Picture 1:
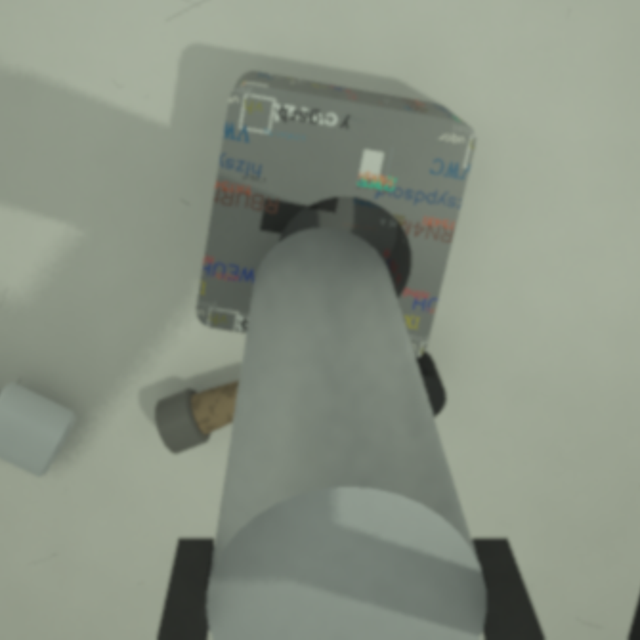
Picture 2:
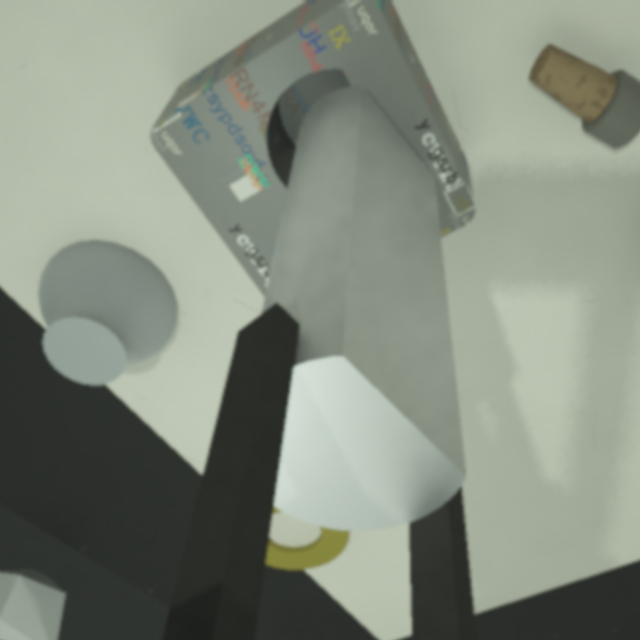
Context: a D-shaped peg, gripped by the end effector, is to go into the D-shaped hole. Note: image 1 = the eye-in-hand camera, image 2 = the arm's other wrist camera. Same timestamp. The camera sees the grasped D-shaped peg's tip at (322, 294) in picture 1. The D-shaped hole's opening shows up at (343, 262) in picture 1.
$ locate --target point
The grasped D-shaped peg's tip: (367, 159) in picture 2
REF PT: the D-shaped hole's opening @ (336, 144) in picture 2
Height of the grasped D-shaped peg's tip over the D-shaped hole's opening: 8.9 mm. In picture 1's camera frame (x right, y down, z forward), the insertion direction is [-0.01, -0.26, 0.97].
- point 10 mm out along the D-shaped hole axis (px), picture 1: (345, 273)
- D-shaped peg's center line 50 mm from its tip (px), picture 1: (328, 372)
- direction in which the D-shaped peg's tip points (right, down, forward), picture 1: [0.00, -0.26, 0.97]
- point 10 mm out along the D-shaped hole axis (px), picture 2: (334, 157)
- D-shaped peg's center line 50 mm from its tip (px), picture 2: (363, 242)
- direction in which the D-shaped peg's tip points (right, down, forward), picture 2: [0.03, -0.69, 0.73]
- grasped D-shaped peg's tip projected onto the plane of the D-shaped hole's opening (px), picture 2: (368, 147)
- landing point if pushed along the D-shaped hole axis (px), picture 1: (321, 283)

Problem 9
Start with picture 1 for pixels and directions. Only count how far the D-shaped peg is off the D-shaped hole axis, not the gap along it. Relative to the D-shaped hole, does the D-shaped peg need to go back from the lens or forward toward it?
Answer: Forward toward the lens, 5.7 mm.

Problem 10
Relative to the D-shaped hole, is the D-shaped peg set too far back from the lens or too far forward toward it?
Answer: Too far back from the lens, 5.7 mm.

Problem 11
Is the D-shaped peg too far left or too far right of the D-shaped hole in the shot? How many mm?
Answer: Left, 7.7 mm

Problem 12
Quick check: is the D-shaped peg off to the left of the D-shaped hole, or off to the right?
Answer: It's off to the left.

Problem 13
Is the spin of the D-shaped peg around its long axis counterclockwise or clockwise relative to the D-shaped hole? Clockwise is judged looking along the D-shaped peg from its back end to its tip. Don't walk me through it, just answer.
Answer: counterclockwise

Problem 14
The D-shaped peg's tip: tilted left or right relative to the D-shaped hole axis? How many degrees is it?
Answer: right, 1°

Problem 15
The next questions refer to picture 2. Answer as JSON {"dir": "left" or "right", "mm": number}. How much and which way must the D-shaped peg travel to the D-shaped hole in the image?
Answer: {"dir": "left", "mm": 9.6}

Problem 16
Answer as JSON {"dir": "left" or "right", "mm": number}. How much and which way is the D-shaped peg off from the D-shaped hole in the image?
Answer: {"dir": "right", "mm": 9.6}
